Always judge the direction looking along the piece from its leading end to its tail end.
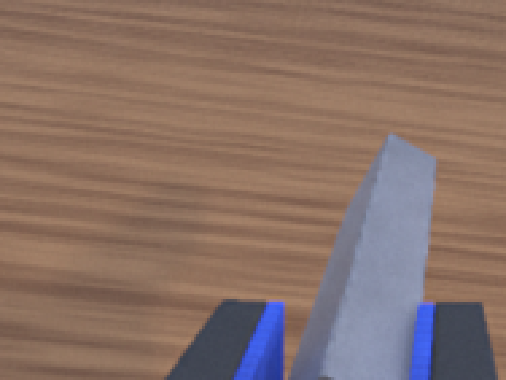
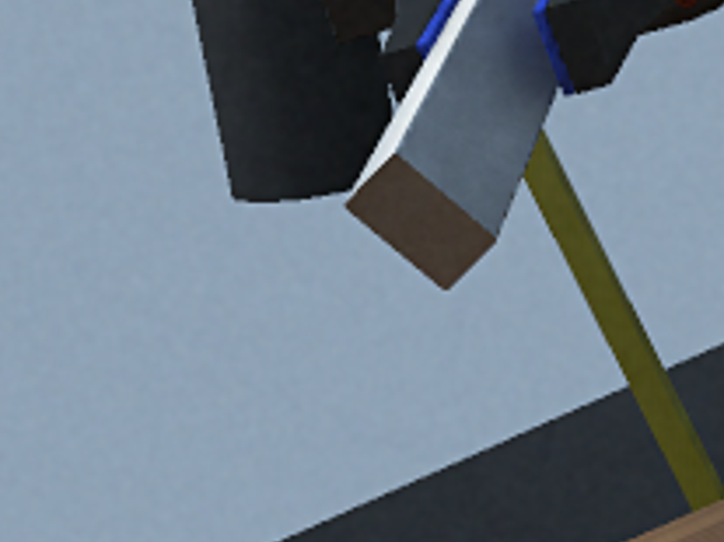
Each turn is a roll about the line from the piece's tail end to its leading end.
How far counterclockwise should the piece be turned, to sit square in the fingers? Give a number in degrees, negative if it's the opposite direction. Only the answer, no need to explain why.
-29
